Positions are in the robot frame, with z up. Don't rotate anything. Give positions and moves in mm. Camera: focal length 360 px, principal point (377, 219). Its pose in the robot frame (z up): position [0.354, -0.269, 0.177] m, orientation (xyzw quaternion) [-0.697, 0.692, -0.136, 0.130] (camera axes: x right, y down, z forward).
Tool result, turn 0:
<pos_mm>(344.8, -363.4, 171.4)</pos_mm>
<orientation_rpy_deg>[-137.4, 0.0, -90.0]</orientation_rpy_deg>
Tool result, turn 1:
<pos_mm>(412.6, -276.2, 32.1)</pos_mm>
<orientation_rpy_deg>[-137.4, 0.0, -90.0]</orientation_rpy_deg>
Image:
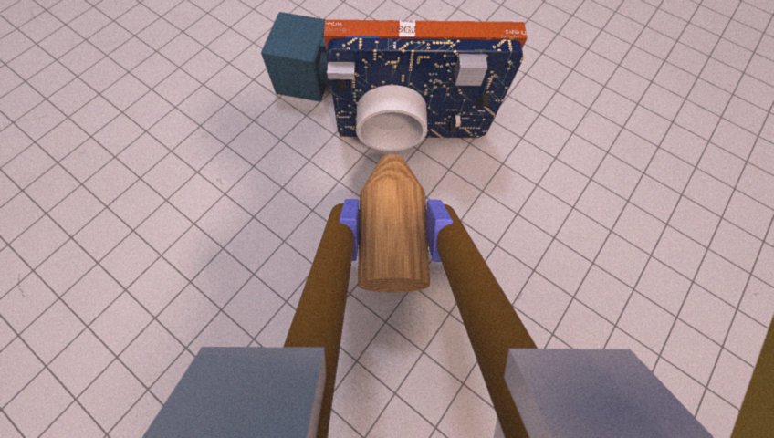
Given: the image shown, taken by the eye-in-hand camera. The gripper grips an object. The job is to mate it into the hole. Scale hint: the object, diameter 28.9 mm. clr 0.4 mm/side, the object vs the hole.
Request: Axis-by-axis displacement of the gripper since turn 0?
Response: (67.8, 87.2, -139.3)
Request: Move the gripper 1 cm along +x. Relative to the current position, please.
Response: (10.0, 0.0, 0.0)
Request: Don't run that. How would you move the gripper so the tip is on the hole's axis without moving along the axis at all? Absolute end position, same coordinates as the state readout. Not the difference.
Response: (412.6, -276.2, 32.1)
